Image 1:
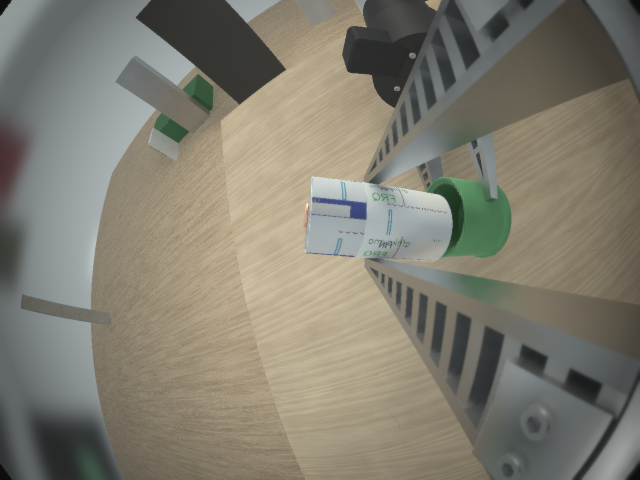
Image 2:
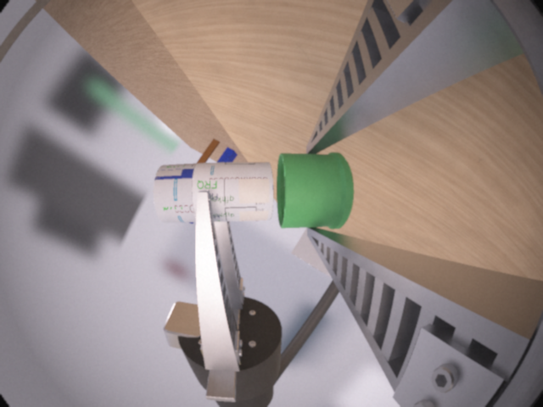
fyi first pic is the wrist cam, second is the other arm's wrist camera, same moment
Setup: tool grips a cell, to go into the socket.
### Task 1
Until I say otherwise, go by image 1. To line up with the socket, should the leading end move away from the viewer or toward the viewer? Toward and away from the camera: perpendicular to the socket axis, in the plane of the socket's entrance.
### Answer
Away

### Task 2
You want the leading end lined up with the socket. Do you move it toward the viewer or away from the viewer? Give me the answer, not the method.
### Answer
Away

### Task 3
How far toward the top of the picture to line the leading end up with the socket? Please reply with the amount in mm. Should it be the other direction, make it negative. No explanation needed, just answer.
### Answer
5.7

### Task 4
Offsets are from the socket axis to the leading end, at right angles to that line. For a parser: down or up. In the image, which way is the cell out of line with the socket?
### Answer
down
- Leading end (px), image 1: (433, 228)
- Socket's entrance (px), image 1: (440, 216)
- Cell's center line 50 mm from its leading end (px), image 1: (333, 217)
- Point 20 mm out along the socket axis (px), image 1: (406, 215)
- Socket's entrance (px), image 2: (280, 190)
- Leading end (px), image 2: (269, 191)
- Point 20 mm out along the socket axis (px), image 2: (242, 191)
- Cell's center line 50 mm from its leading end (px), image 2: (181, 193)
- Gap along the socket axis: 5.6 mm
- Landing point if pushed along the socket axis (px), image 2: (278, 191)
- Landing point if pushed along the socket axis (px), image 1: (442, 228)

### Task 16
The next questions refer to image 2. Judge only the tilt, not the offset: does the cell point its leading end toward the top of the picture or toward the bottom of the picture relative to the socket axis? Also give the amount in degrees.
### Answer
0°
